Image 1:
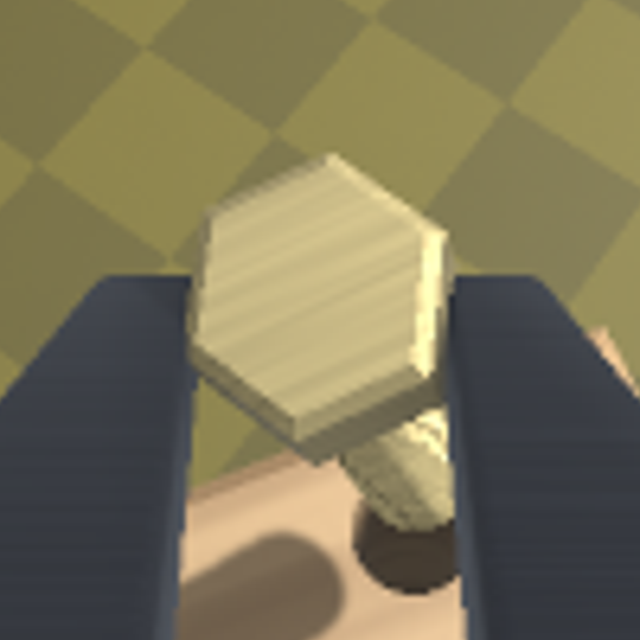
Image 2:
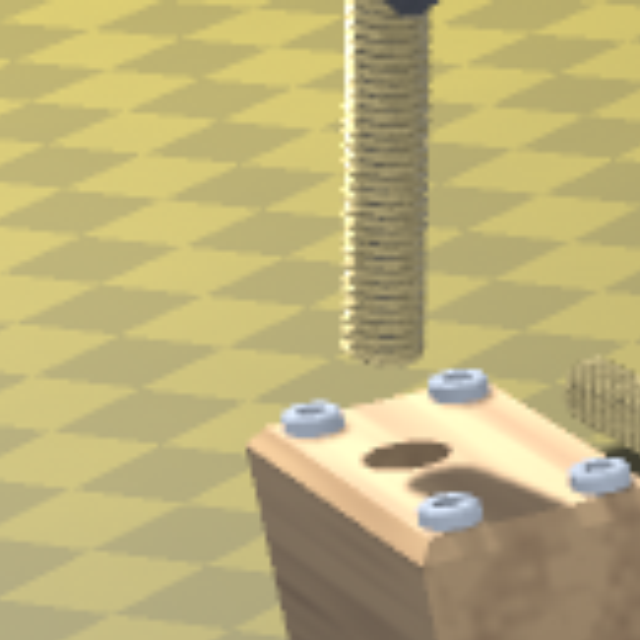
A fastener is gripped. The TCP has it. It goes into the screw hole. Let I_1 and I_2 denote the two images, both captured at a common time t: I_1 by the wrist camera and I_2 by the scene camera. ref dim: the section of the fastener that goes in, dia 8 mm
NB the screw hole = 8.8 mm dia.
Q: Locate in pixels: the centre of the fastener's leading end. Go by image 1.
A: (417, 469)
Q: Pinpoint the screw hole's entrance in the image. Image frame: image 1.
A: (412, 531)
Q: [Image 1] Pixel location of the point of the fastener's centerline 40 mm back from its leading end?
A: (334, 328)
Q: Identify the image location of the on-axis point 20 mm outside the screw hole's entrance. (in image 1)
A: (421, 413)
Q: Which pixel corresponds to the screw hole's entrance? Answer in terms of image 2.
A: (406, 455)
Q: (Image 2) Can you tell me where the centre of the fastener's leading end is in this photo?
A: (383, 350)
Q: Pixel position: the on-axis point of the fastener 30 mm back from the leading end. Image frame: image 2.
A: (387, 58)
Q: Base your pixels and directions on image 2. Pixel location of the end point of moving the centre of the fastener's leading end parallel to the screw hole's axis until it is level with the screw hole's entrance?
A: (405, 455)
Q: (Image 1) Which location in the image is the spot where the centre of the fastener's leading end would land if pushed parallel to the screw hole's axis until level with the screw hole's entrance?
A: (413, 529)
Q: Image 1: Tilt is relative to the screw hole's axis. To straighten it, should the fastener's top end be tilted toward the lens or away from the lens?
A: Away from the lens, 13 degrees.
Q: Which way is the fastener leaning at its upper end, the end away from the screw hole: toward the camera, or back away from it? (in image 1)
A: Toward the camera
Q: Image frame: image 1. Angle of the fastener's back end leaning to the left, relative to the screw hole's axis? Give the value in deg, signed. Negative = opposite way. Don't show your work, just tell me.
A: 7
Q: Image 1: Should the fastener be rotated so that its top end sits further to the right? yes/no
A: yes
